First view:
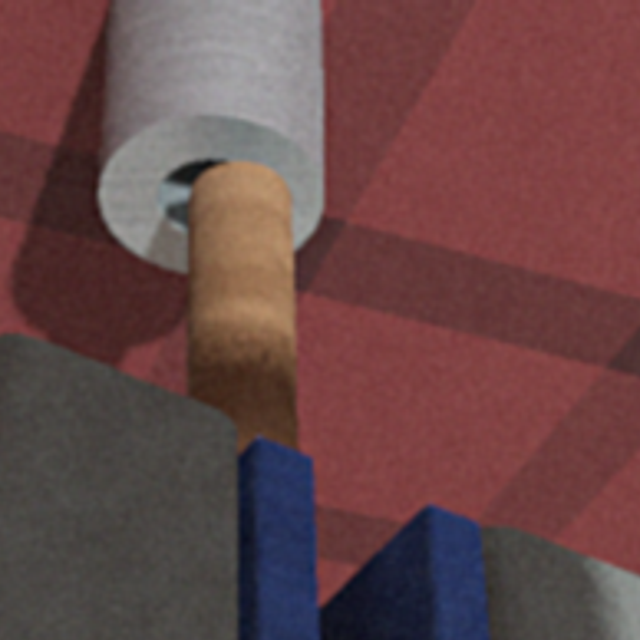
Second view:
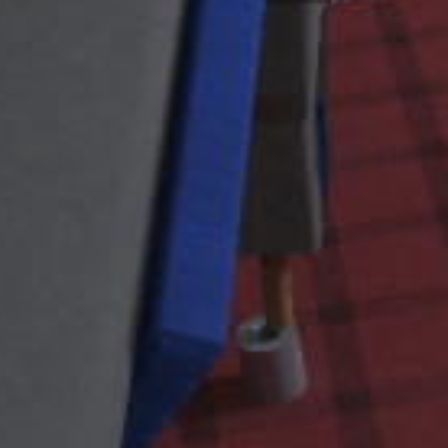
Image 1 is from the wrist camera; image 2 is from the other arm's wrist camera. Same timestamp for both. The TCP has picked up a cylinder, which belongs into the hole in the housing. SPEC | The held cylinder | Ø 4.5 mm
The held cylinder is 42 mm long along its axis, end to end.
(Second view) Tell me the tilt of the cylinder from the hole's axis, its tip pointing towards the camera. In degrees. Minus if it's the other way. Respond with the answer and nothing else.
1
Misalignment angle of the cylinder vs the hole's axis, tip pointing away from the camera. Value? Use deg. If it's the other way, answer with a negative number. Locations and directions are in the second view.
-1
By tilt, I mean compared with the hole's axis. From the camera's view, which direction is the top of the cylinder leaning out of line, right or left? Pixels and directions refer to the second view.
Right
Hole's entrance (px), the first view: [211, 199]
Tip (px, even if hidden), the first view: [240, 193]
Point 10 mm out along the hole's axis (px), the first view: [208, 379]
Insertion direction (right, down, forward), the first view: [0.01, -0.90, 0.43]
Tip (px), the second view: [279, 323]
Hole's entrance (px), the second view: [265, 333]
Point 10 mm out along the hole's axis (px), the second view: [255, 283]
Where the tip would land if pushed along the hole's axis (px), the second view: [281, 332]
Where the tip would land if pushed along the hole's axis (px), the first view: [240, 163]
